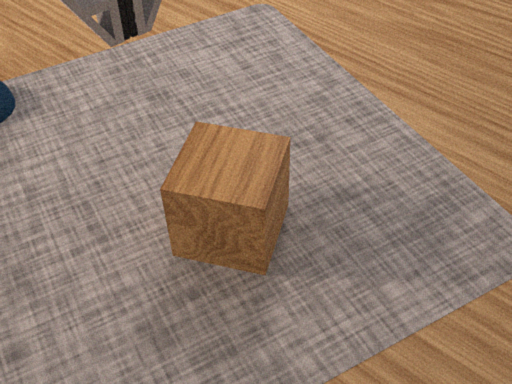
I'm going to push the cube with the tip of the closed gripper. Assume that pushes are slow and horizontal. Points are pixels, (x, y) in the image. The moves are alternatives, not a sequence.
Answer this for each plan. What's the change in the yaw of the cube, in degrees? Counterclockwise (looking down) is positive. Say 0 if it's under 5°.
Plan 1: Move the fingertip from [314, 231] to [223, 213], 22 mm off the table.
-36
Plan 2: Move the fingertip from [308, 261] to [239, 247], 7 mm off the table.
-33
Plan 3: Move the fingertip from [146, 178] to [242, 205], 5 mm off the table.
-36
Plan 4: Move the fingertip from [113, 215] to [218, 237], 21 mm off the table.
41
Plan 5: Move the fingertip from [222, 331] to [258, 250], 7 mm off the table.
34
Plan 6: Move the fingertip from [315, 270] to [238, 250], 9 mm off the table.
-28
